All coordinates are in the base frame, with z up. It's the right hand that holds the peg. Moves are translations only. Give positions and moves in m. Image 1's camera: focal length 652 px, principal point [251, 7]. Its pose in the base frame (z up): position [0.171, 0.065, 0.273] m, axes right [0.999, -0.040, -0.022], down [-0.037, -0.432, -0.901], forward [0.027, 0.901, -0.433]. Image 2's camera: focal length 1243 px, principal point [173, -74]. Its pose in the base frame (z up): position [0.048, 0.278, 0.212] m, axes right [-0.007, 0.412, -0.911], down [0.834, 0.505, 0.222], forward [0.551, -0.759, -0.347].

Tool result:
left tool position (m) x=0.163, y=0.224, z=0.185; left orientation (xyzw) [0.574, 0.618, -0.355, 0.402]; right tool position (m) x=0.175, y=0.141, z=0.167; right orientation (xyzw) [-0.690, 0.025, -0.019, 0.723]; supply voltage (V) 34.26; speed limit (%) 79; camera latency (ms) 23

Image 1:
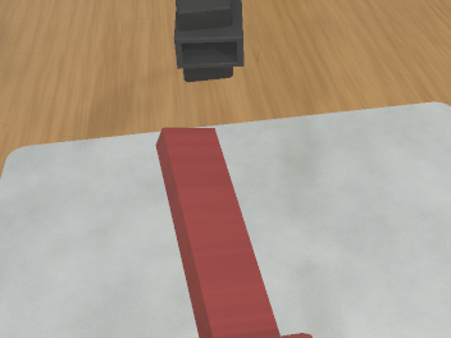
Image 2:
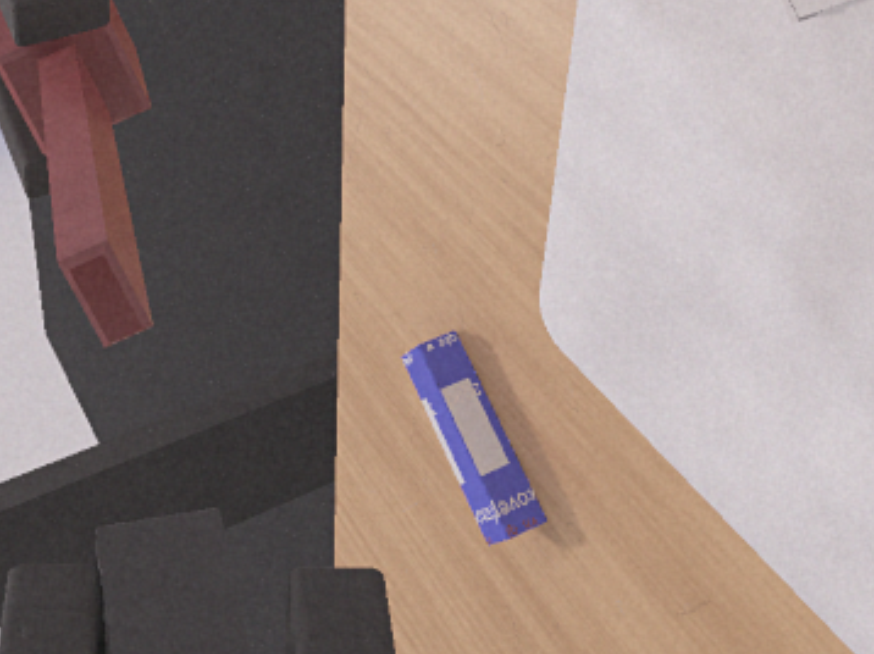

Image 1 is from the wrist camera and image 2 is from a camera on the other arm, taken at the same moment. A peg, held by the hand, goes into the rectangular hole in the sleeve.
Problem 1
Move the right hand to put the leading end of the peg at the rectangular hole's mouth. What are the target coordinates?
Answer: x=0.181, y=0.168, z=0.173
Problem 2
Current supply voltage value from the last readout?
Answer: 34.26 V
